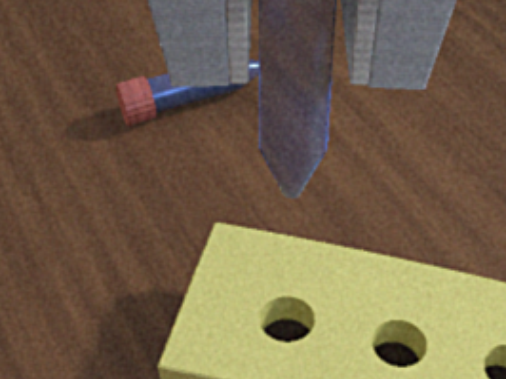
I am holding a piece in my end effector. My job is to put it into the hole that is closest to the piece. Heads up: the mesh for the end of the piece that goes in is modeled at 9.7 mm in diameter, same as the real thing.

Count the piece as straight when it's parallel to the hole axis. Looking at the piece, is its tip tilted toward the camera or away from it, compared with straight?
toward

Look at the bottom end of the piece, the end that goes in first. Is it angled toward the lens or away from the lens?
toward

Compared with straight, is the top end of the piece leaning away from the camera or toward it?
Away

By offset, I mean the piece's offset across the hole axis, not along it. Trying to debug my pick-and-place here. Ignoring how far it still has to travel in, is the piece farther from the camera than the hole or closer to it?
Closer
